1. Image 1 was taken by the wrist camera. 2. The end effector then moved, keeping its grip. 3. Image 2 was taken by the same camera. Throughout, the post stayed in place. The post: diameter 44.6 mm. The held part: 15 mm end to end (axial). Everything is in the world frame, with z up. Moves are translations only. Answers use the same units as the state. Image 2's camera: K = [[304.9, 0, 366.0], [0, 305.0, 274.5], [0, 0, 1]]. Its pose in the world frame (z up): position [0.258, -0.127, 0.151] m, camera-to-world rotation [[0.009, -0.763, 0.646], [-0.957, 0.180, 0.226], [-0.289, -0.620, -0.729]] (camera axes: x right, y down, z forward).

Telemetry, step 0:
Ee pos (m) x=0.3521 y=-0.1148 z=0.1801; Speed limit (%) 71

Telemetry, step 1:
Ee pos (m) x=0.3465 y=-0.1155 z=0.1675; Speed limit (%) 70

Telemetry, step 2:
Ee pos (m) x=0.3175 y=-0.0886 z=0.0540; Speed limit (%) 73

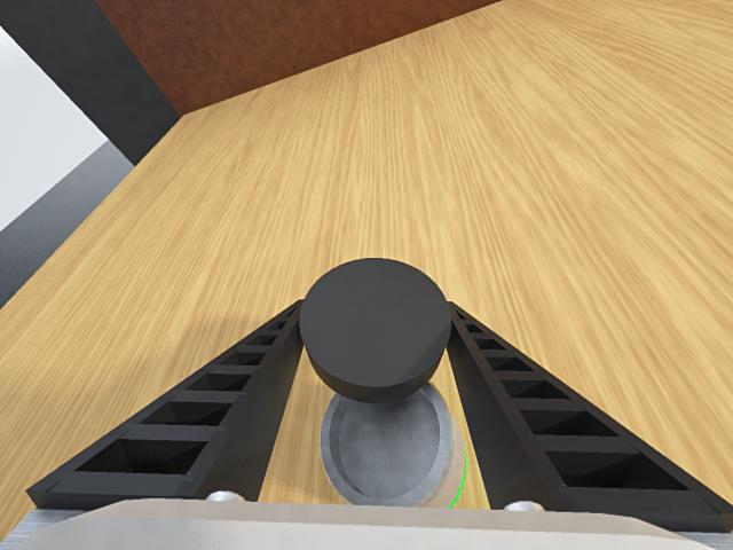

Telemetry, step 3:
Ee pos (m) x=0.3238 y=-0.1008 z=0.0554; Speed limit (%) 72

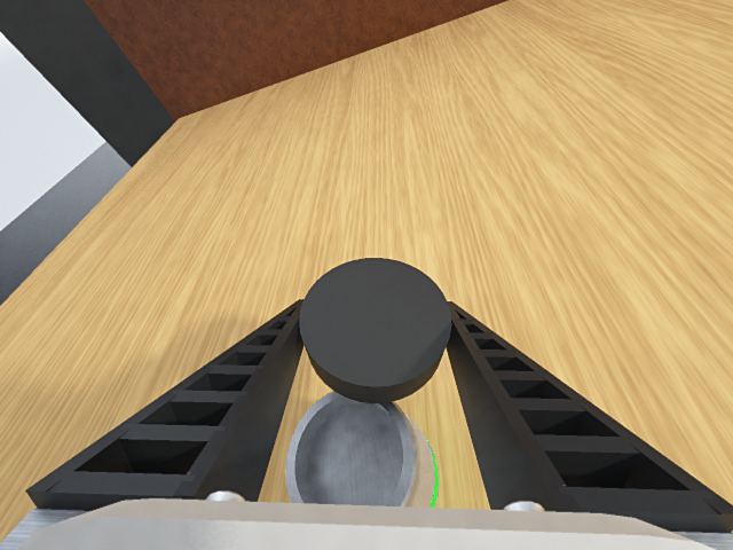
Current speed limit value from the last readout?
72%
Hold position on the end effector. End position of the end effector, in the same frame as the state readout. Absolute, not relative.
x=0.3238 y=-0.1008 z=0.0554
